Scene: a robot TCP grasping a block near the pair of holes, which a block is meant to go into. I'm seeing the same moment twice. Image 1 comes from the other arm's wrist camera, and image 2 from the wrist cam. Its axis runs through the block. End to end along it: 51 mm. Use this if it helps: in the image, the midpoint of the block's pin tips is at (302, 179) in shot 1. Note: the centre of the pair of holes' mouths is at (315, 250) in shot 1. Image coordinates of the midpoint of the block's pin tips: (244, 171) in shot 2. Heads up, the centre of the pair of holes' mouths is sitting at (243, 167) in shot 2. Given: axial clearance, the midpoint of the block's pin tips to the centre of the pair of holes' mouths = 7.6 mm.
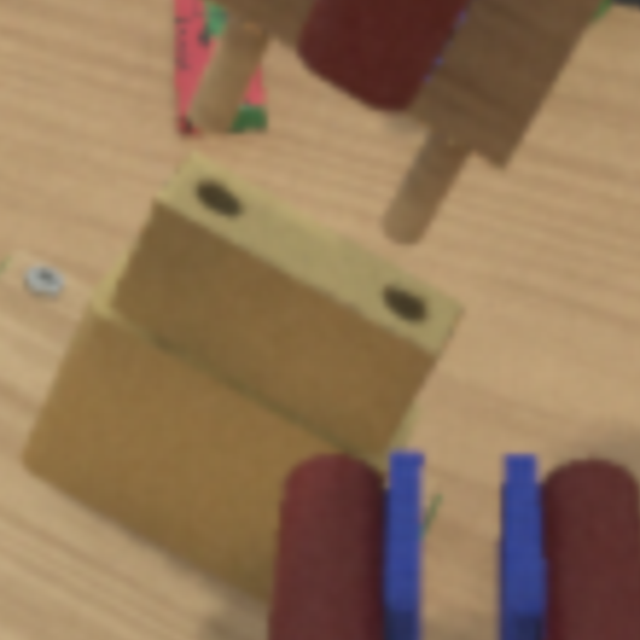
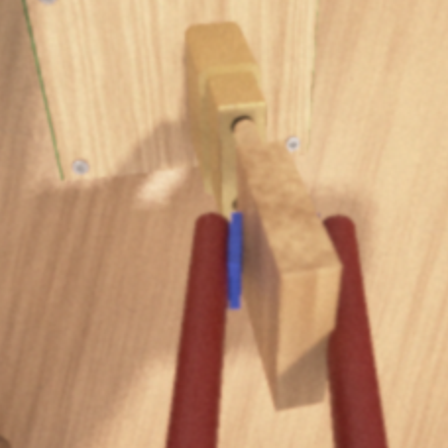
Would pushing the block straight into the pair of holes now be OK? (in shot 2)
No. Shift the block 4.6 mm away from the camera. Then guide it straight in.
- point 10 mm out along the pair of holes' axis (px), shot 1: (353, 178)
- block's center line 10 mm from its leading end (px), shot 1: (341, 103)
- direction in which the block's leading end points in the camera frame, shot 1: [-0.43, 0.68, 0.60]
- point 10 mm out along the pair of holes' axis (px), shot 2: (251, 192)
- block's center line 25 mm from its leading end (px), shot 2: (270, 243)
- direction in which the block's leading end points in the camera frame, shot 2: [-0.23, -0.61, 0.76]
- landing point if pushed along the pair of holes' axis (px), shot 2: (238, 152)
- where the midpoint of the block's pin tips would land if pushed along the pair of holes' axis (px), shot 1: (275, 234)
